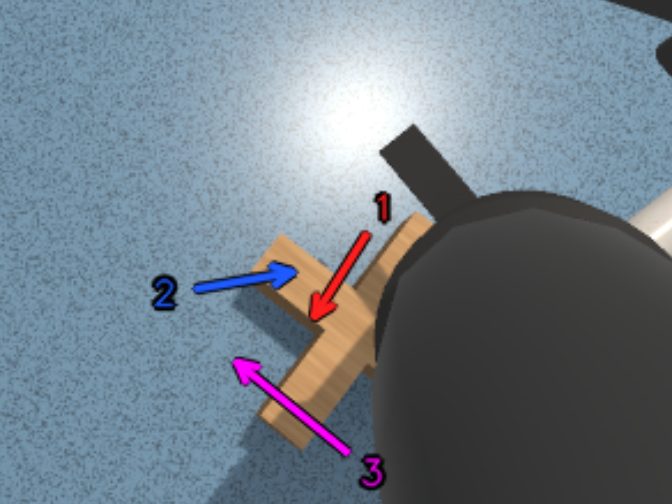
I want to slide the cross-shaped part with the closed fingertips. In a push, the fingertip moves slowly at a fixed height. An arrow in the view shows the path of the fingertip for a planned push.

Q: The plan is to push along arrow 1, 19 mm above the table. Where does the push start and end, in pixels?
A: From (366, 235) to (314, 316)

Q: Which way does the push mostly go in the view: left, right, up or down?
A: down

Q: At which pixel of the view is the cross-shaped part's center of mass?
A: (354, 329)

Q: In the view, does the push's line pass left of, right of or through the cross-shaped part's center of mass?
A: Left of it

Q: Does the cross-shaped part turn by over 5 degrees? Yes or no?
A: Yes
